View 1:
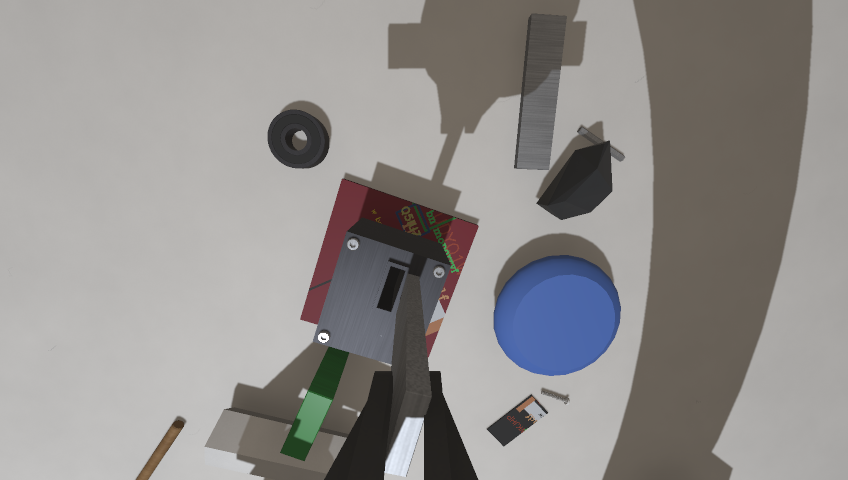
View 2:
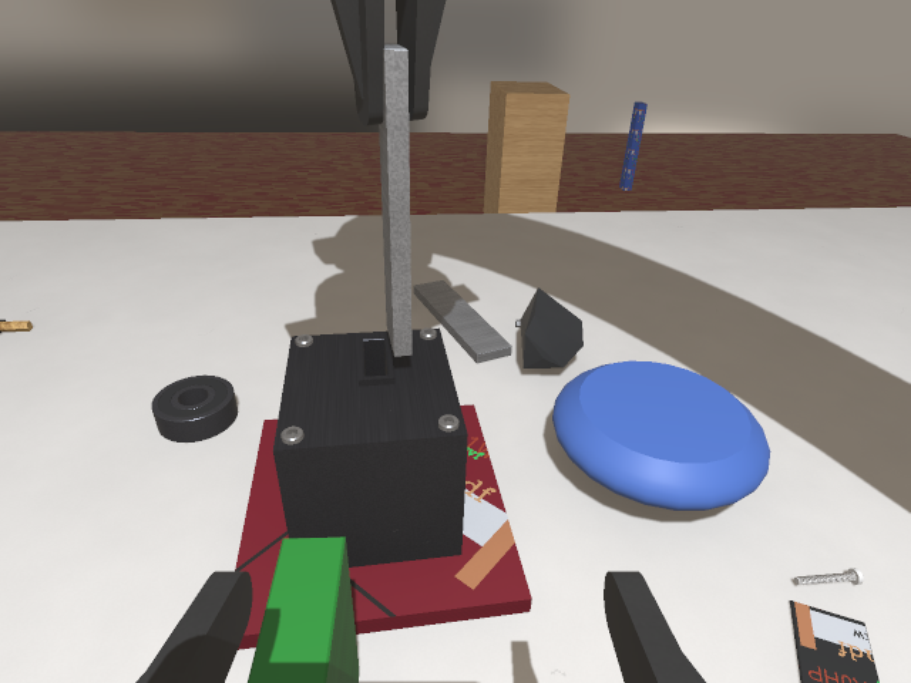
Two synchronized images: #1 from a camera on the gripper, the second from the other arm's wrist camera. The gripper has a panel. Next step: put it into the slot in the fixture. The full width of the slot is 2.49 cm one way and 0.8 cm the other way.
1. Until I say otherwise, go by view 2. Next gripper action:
Turn the panel 3° clockwise, as seen from its rear end. Shift the panel 9.1 mm left and 2.1 mm towards the camera. Then push it straight in.
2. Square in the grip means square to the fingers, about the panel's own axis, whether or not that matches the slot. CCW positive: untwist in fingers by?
+16°
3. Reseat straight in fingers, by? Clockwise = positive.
-16°
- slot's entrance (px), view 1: (390, 289)
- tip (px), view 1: (407, 295)
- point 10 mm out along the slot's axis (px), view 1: (389, 295)
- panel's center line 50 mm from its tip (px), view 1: (407, 339)
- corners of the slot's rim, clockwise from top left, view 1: (391, 266), (404, 271), (390, 311), (377, 307)
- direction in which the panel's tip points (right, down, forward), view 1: [-0.04, -0.18, 0.98]
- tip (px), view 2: (398, 340)
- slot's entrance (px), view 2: (374, 356)
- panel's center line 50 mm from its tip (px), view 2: (395, 210)
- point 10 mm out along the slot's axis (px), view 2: (373, 333)
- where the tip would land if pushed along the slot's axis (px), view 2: (399, 352)
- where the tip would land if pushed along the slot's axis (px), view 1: (407, 291)
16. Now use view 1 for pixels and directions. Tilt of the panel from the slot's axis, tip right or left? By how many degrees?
0°
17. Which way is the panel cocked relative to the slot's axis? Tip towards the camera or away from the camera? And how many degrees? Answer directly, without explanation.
away, 1°
